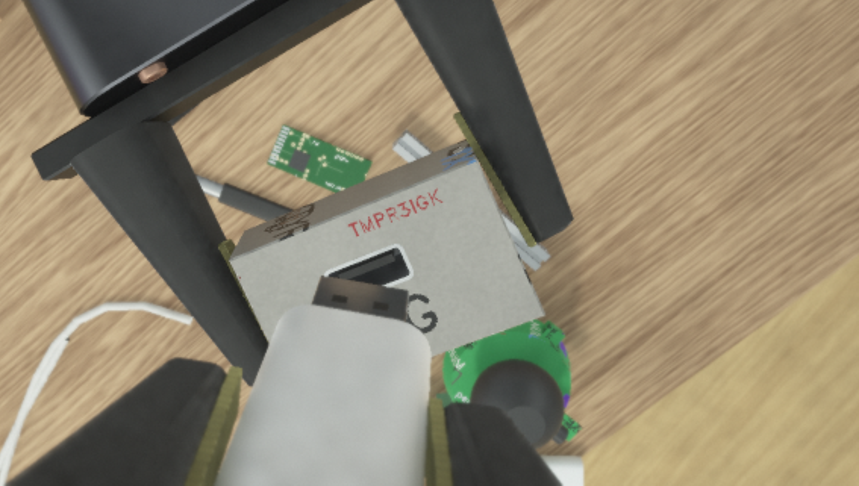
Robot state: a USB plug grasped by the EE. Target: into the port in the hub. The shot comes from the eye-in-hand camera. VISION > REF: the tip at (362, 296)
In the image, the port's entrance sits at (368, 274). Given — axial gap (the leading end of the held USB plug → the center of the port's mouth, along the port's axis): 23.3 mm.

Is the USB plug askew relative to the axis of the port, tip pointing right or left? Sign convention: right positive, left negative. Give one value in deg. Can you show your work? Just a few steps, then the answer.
Tip at (362, 296)
30 mm back along its center line: (331, 439)
If it were straight, that would be at (354, 412)
The difference has a component of 21.8 px left
At about 10.04 px/mm, that's 21.8 / 10.04 = 2.2 mm
Its back end leans asin(2.2 / 30) = 4° that way, so its tip points right
=> 4
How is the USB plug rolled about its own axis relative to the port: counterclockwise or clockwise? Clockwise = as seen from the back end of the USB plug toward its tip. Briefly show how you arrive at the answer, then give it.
Across its tip, its midline runs from (319, 289) to (407, 304)
Matched to the port, that would run from (322, 310) to (404, 283)
So it's rolled about 31° clockwise
=> clockwise
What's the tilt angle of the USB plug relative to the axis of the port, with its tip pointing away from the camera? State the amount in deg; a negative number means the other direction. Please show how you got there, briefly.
If it were straight, the USB plug would be seen about 22° from end-on
It's seen about 29° from end-on
Its back end leans 29 - 22 = 7° away from the camera, so its tip points towards the camera
=> -7
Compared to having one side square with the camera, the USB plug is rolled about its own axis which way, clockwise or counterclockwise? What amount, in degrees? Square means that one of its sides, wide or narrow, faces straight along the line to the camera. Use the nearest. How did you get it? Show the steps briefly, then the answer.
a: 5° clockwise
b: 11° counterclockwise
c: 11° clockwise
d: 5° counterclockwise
Across its tip, its midline runs from (319, 289) to (407, 304)
Square to the camera, that would run from (319, 286) to (407, 307)
So it's rolled about 5° counterclockwise
=> d
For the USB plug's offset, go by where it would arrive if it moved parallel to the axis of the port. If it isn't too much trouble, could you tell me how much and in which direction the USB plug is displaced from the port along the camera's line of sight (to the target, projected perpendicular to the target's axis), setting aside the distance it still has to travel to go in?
5.6 mm toward the camera
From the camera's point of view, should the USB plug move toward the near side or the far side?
Toward the far side.
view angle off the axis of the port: 21°
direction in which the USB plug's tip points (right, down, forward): [0.20, -0.27, 0.94]
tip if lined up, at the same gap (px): (365, 336)
